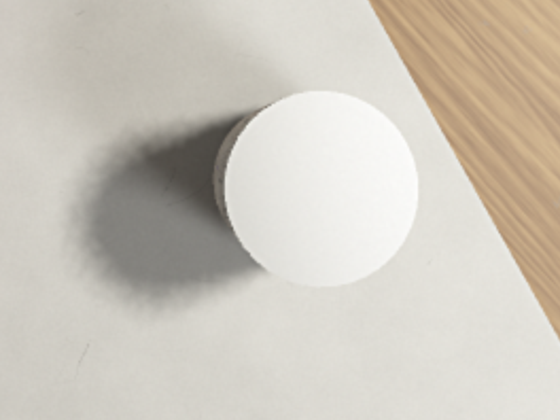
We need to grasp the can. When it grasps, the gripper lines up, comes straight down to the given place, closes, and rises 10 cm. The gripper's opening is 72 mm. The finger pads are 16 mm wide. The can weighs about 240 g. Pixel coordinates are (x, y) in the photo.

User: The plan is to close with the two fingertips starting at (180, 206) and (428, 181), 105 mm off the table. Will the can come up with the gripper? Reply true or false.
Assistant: true
